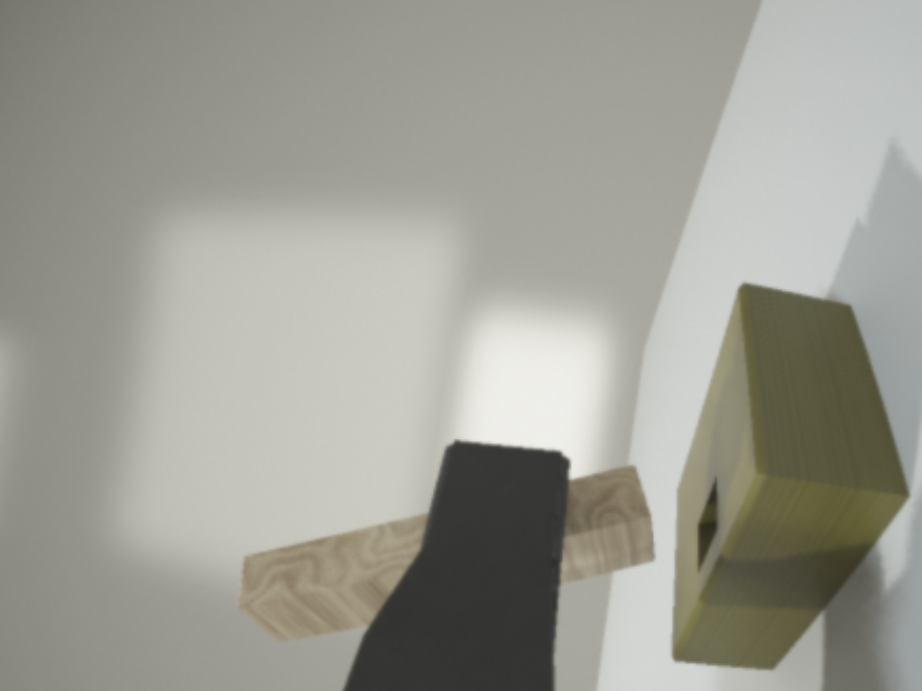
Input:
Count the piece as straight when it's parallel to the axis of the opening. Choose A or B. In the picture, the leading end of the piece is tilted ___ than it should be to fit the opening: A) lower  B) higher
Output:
B
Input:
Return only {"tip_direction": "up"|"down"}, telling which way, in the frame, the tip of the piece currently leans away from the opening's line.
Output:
{"tip_direction": "up"}
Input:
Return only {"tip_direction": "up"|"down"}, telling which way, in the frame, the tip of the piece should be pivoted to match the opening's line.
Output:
{"tip_direction": "down"}
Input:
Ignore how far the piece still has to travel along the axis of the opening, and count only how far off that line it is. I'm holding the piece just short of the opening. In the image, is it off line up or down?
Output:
up
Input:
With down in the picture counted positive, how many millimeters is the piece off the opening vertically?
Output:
-0.7 mm
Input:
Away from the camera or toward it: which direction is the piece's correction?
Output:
Away from the camera.
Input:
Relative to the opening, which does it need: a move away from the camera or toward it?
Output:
away
